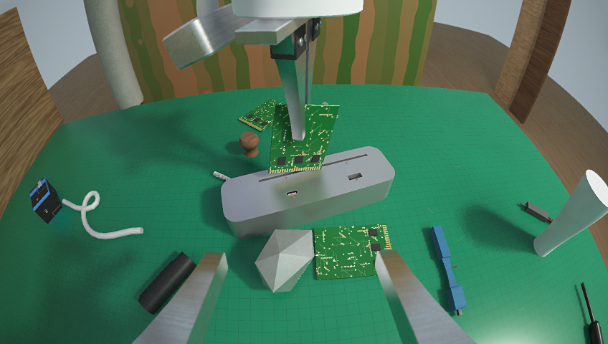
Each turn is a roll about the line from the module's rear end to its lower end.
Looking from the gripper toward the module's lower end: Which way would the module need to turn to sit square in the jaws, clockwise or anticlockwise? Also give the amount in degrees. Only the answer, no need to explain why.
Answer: 31 deg clockwise

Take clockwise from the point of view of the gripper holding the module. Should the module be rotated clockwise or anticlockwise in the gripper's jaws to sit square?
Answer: Clockwise

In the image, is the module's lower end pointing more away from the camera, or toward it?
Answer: Away

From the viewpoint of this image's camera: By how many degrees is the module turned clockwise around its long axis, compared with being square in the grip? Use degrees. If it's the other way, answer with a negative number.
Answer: -31

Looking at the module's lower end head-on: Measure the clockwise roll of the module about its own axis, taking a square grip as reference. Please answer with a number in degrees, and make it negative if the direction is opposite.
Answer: 31
